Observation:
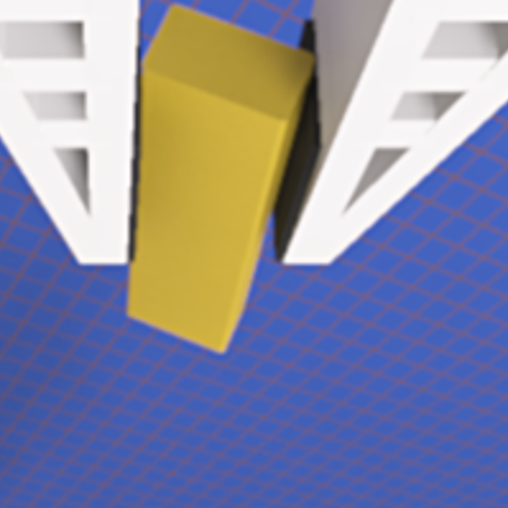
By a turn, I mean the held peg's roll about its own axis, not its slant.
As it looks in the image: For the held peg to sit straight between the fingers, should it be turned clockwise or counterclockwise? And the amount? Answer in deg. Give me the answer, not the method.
24° counterclockwise
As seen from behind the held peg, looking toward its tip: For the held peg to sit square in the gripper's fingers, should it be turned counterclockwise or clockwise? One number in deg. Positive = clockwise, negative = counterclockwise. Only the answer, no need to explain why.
-24
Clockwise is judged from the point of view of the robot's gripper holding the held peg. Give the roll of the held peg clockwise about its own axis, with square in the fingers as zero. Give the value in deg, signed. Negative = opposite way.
24
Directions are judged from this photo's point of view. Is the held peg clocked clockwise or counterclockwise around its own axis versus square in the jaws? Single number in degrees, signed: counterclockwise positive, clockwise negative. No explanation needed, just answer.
-24
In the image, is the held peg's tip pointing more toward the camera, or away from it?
away
